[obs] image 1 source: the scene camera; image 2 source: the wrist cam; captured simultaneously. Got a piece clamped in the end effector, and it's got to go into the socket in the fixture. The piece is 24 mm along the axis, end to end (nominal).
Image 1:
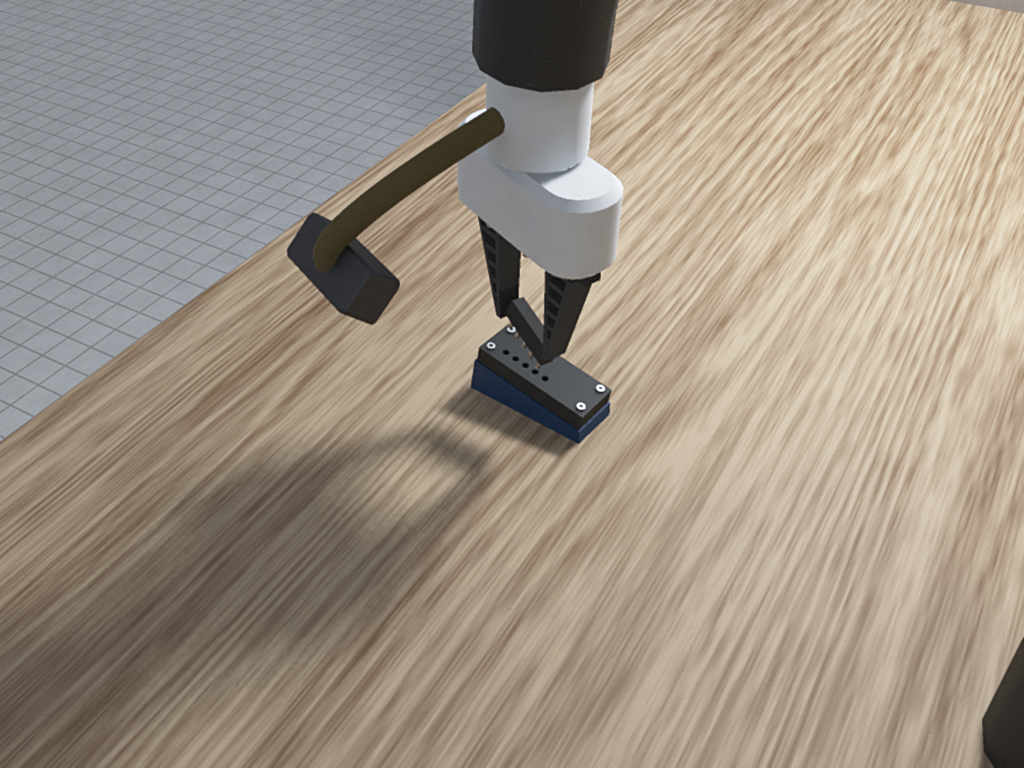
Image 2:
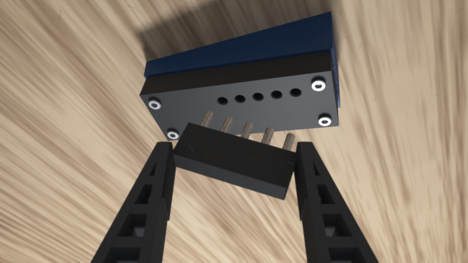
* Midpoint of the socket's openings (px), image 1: (525, 365)
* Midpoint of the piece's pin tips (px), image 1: (523, 346)
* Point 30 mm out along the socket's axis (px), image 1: (532, 332)
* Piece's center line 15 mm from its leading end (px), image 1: (531, 332)
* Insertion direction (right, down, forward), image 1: [-0.13, 0.67, 0.73]
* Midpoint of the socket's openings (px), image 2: (257, 96)
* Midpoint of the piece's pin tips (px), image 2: (250, 124)
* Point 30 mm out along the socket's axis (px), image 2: (250, 152)
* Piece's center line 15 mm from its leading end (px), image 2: (236, 155)
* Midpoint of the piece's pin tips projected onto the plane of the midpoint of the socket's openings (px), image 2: (255, 86)
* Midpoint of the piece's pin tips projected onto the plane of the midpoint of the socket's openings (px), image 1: (519, 369)

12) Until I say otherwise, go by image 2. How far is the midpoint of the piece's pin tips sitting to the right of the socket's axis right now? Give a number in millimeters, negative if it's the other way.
-1.6

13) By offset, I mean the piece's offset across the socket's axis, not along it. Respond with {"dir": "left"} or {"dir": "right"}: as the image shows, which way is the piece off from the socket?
{"dir": "left"}

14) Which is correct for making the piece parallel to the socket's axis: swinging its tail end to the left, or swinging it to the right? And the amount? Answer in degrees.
12 degrees right

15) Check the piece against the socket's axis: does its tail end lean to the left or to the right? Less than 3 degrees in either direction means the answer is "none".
Left

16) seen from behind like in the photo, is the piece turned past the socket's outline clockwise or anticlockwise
clockwise

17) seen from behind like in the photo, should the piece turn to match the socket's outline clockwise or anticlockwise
anticlockwise

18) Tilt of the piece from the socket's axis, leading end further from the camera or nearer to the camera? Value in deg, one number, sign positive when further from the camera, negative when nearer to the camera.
-4

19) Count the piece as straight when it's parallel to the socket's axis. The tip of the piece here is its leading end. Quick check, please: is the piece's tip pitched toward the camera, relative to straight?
Yes

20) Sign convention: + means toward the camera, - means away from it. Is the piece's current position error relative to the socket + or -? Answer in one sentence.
The error is +.

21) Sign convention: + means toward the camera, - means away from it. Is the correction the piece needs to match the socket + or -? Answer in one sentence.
The correction is -.
